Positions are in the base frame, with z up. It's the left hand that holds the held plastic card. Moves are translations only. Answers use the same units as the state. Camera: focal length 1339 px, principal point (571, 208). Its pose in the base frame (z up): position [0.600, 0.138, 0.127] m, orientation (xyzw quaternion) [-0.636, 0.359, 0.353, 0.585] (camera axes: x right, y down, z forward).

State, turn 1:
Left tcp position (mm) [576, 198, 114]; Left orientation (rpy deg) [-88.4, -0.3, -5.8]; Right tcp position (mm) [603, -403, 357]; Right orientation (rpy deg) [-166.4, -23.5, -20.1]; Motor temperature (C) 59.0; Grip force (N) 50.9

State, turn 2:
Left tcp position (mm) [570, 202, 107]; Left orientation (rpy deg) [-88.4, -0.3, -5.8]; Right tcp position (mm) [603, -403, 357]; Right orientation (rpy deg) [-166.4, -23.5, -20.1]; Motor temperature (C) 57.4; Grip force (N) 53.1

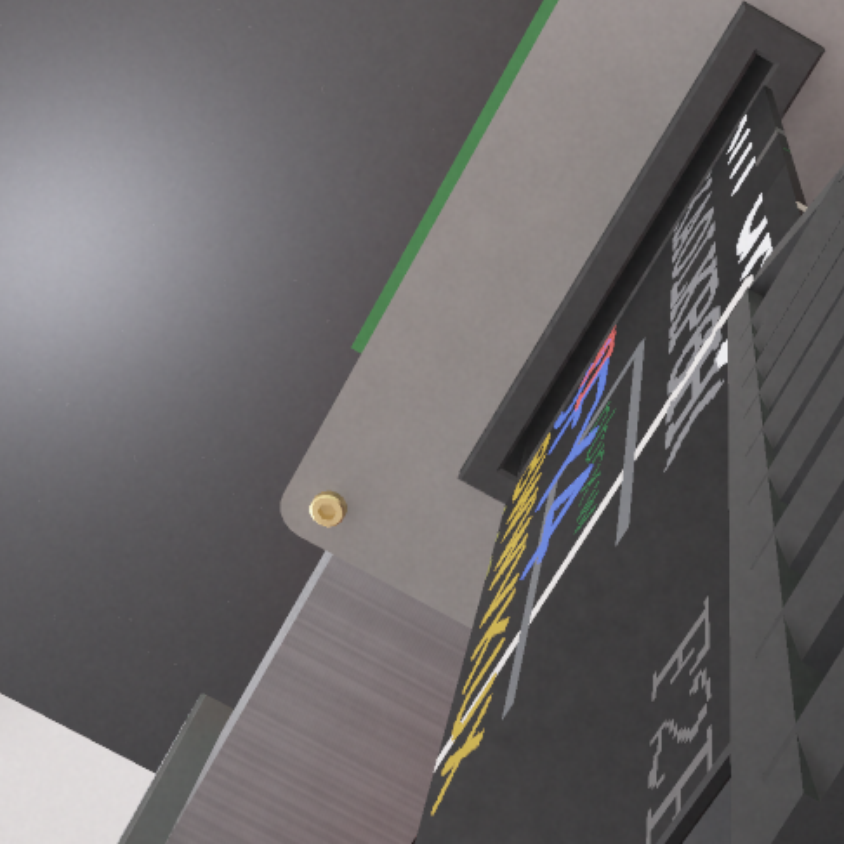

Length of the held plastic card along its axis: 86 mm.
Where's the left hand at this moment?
[570, 202, 107]

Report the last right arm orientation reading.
[-166.4, -23.5, -20.1]
